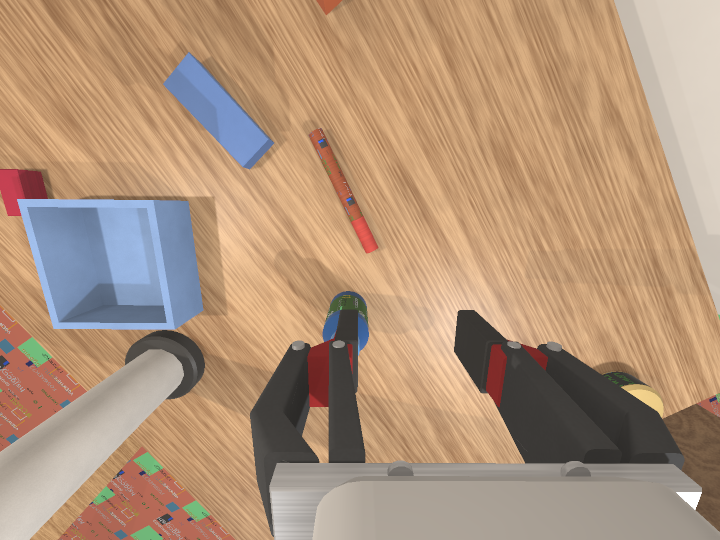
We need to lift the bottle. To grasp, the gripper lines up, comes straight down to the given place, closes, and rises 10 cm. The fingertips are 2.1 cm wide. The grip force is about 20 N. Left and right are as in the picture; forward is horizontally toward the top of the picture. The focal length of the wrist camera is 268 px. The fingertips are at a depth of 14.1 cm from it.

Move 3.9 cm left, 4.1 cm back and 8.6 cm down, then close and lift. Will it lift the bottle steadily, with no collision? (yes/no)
no
